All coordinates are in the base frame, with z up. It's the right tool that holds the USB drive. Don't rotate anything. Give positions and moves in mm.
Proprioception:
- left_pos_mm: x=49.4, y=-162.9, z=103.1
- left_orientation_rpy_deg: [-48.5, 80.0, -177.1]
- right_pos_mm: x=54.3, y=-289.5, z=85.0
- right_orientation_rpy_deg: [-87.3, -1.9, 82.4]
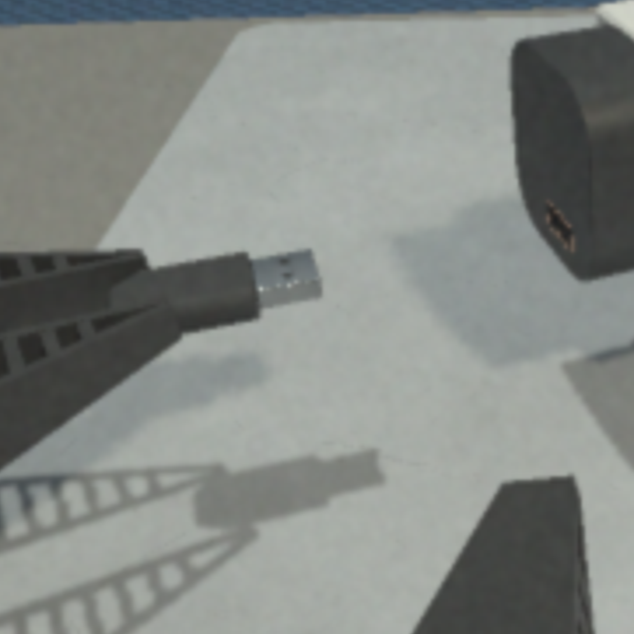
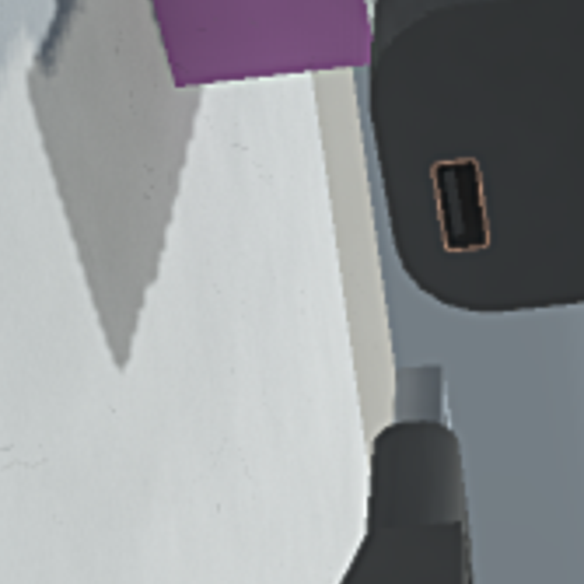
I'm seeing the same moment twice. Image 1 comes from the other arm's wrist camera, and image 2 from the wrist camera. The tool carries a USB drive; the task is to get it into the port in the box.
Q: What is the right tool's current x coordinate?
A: 54.3 mm
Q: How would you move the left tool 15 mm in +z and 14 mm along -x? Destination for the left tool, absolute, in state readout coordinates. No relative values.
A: x=35.4, y=-162.9, z=118.1
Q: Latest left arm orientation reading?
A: [-48.5, 80.0, -177.1]
